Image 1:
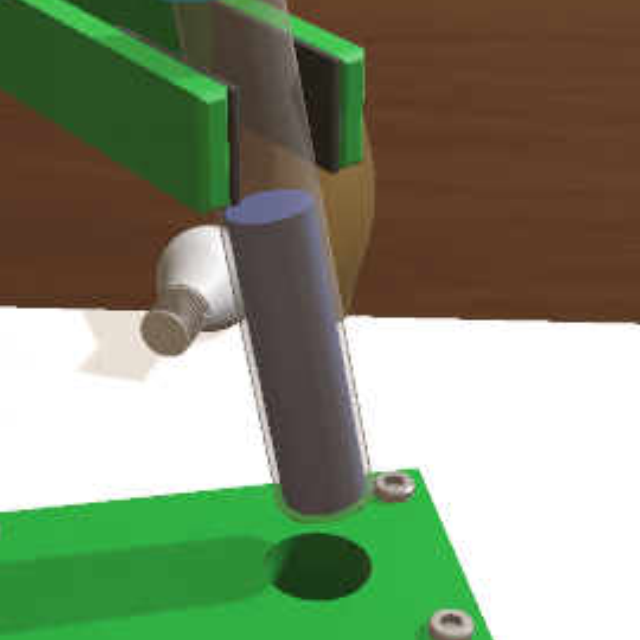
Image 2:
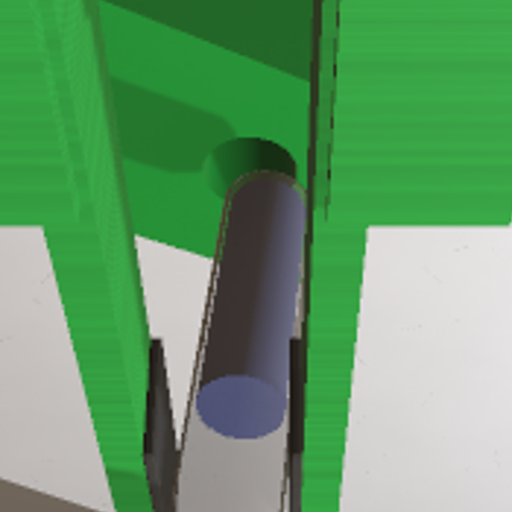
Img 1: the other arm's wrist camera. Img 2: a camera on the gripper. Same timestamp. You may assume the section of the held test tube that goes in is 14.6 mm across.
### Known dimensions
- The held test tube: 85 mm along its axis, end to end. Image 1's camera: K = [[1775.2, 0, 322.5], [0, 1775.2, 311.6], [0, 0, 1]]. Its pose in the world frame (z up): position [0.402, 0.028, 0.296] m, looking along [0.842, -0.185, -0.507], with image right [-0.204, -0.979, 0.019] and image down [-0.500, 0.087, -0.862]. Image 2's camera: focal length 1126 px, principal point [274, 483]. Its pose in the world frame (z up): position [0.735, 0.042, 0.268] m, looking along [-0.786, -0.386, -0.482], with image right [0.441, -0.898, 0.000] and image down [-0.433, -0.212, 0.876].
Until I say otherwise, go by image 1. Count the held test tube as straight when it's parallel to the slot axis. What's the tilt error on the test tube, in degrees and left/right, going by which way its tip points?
10.9° right
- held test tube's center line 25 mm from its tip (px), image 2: [254, 304]
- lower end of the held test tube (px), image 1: [326, 500]
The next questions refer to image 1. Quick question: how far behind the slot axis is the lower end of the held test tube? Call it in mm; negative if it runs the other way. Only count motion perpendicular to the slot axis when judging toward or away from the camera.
3.7
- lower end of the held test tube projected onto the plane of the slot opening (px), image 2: [268, 163]
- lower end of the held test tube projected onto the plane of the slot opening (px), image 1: [325, 550]
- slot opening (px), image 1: [317, 565]
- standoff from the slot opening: 9.3 mm
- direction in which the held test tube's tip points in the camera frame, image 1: [0.17, 0.90, 0.40]
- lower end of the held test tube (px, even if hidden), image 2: [268, 205]
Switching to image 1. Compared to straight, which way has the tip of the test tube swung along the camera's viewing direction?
Toward the camera
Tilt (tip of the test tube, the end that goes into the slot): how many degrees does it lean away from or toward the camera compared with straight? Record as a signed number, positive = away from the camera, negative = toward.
-6.6°
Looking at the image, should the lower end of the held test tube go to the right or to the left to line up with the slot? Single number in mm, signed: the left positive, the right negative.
1.1
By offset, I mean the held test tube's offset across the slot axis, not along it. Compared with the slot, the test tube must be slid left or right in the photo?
Left
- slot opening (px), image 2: [250, 172]
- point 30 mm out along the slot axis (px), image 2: [248, 314]
